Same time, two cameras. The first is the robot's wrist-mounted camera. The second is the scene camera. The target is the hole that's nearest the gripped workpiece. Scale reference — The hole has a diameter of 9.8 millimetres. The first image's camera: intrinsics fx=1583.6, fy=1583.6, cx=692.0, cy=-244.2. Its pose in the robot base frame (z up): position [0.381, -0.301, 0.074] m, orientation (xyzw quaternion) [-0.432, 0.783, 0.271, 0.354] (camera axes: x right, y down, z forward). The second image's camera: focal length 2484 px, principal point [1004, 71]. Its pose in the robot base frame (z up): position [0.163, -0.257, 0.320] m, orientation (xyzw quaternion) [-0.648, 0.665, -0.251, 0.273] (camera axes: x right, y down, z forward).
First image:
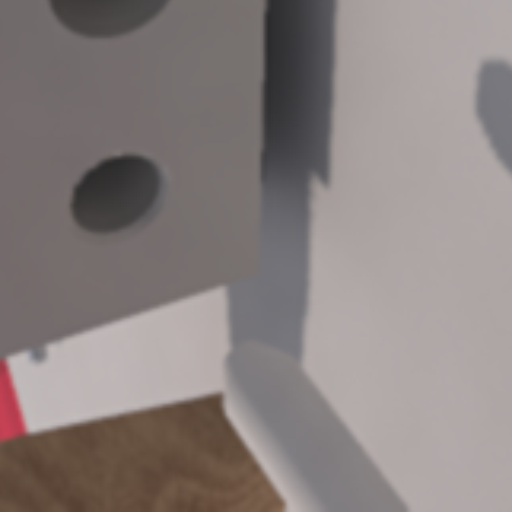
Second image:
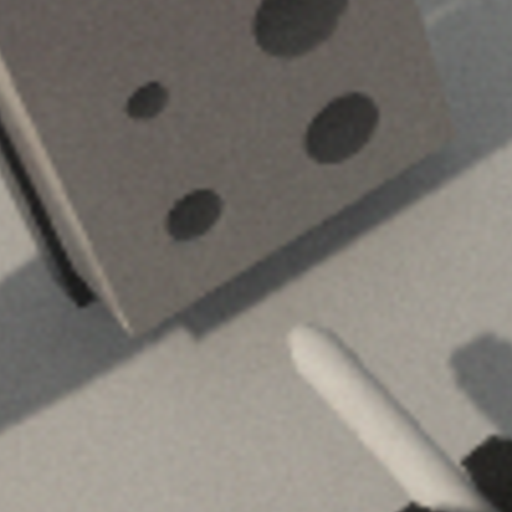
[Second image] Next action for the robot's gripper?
Shift the gripped workpiece 1.5 mm toward the camera. Then slide it straight in.
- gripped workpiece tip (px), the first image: [242, 360]
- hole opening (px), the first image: [118, 197]
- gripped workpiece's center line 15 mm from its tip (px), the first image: [314, 459]
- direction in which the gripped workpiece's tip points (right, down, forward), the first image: [-0.63, -0.32, 0.71]
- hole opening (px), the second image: [196, 217]
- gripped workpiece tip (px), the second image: [300, 333]
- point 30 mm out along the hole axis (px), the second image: [297, 326]
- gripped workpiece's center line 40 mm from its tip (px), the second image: [449, 498]
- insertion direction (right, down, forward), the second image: [-0.68, -0.52, 0.52]
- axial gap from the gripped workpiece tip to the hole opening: 30.4 mm
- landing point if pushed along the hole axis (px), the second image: [199, 224]
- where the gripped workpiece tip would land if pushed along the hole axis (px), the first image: [133, 194]

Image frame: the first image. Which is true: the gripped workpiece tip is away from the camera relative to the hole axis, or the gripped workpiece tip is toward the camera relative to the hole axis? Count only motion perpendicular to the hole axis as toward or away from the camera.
away

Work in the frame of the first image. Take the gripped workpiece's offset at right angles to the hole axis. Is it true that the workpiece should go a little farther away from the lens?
No
